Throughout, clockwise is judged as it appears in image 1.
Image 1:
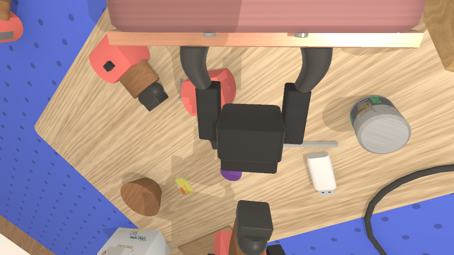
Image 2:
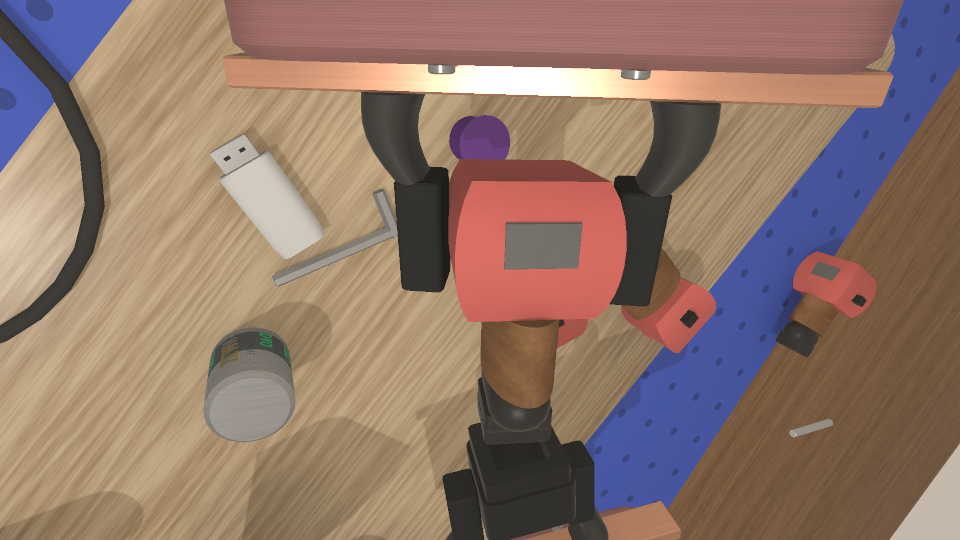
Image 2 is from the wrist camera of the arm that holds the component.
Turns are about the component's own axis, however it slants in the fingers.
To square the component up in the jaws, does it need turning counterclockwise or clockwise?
counterclockwise
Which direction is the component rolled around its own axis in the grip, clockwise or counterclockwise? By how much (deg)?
clockwise, 13 degrees
